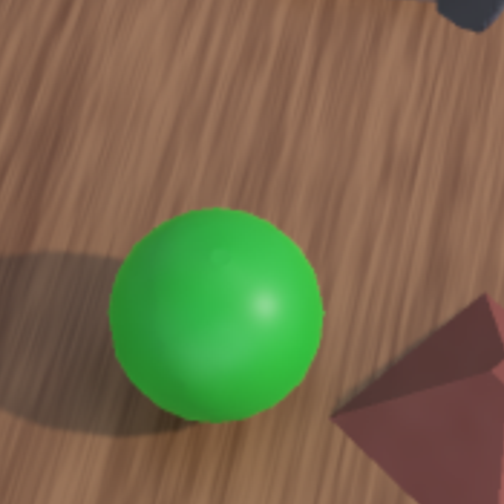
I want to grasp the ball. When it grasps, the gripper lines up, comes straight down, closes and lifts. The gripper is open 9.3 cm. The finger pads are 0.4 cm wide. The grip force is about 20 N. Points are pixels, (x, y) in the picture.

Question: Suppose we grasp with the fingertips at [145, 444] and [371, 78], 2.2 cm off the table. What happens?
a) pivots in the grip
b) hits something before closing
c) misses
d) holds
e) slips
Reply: d
